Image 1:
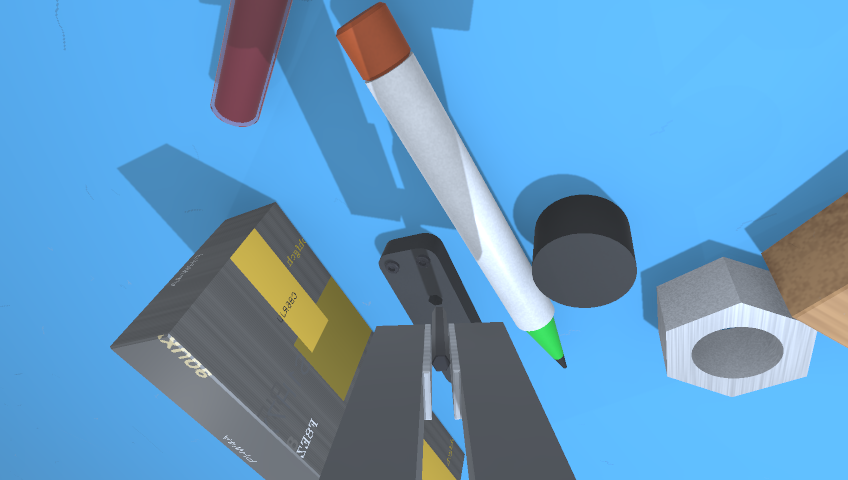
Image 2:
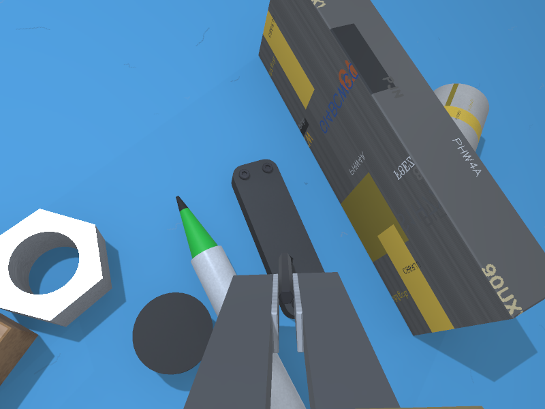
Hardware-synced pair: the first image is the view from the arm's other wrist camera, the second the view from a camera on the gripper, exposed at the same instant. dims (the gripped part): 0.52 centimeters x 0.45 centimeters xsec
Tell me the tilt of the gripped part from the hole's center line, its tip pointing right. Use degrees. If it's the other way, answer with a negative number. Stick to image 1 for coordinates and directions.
-5

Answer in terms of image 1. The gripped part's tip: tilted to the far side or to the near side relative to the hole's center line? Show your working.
If it were straight, the gripped part would be seen about 49° from end-on
It's seen about 17° from end-on
Its back end leans 49 - 17 = 32° to the near side, so its tip points to the far side
So: far side

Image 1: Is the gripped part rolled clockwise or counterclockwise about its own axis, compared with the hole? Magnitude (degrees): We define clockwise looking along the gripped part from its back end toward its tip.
18° clockwise

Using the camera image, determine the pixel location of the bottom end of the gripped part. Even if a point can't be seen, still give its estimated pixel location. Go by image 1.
[439, 312]

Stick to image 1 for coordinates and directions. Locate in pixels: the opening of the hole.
[435, 300]

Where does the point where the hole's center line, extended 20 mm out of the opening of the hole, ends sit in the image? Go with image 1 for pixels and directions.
[423, 341]

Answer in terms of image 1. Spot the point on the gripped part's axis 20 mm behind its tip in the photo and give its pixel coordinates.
[439, 330]

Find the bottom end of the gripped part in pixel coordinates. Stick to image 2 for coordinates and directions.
[284, 257]

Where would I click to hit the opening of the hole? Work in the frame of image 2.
[287, 260]

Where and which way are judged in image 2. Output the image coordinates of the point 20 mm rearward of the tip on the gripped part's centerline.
[285, 271]

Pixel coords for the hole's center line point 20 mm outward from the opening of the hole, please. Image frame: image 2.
[298, 247]

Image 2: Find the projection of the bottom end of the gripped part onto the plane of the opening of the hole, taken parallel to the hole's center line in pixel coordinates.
[281, 261]

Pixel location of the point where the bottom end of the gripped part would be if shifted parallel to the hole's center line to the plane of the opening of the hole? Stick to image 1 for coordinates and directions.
[442, 300]

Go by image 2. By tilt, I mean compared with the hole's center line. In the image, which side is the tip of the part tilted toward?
Right
